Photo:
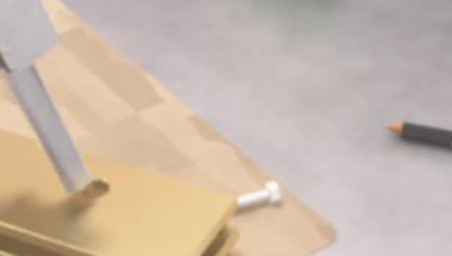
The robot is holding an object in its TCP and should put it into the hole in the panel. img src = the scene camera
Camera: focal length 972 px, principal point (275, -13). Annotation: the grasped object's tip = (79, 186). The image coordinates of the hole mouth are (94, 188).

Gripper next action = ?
Swing the object's rear end 17 deg to the right and 6 deg toward the viewer, pivoting on its bottom. Move the object 6.2 mm to the right and 5.8 mm away from the viewer. Then slide it straight in.
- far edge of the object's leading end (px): (79, 181)
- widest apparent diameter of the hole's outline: 31 px
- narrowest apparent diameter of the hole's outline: 18 px
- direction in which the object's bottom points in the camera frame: [0.33, 0.86, 0.39]
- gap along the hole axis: 6.5 mm
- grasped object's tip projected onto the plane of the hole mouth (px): (81, 198)
